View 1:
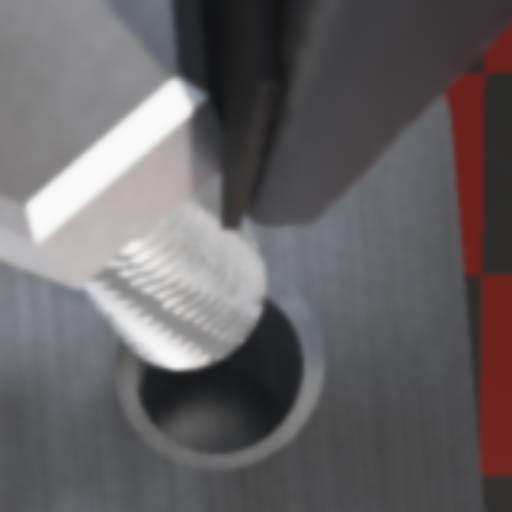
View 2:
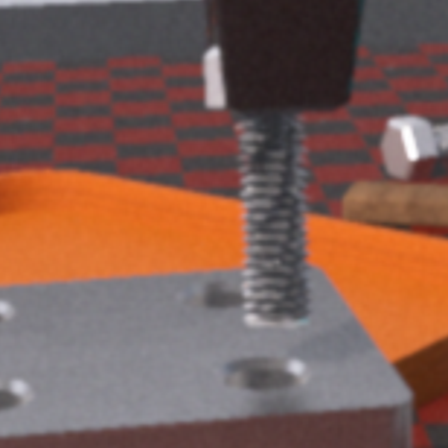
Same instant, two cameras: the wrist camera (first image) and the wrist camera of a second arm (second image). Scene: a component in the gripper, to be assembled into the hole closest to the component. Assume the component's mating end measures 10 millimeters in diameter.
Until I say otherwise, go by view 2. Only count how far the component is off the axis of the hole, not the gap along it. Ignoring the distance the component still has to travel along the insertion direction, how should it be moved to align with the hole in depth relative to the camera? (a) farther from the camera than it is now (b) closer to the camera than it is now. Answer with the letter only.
b

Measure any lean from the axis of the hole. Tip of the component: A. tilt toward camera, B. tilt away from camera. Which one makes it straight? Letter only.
B

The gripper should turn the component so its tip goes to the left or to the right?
So the tip goes to the left.

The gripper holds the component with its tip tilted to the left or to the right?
The tip is tilted to the right.

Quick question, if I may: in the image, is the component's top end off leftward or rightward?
It is off 2° leftward.

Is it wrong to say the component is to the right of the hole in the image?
No

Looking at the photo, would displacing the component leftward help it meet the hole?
Yes

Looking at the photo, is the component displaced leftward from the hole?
No
